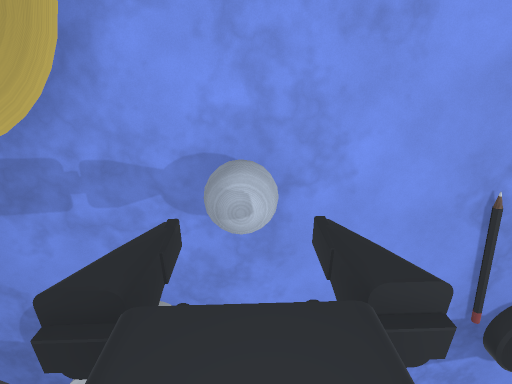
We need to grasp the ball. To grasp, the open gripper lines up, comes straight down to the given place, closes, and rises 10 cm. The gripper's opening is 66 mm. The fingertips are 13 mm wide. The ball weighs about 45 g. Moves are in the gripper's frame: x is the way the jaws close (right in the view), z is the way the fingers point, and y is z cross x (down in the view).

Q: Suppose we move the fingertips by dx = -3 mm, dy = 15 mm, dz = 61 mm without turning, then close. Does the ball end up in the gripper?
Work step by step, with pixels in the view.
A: Open fingertips: (196, 205) and (287, 204)
Their height above the table: 24 mm
Way in: clear.
The fingers overlap it by 28 mm from their tips.
Width at the pads: 52 mm
Once gripped, the pads press on it about 5° from head-on.
Weight: about 45 g
Center of mass: (241, 196), 7 mm horizontally from the middle of where it's gripped
The pads can hold that.
Answer: Yes

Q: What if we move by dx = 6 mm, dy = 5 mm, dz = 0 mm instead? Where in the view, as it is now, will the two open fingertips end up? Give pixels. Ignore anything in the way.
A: (194, 241) and (324, 238)

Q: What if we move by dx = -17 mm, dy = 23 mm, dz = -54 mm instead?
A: (104, 370) and (293, 363)

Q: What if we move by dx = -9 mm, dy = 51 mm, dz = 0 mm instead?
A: (174, 310) and (290, 307)

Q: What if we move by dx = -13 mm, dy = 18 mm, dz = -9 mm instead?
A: (153, 275) and (287, 271)

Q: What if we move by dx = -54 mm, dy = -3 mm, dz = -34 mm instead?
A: (15, 276) and (194, 272)

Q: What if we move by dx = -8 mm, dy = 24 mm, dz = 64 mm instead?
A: (191, 215) and (279, 214)

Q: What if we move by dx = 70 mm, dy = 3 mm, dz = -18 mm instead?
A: (329, 256) and (471, 253)
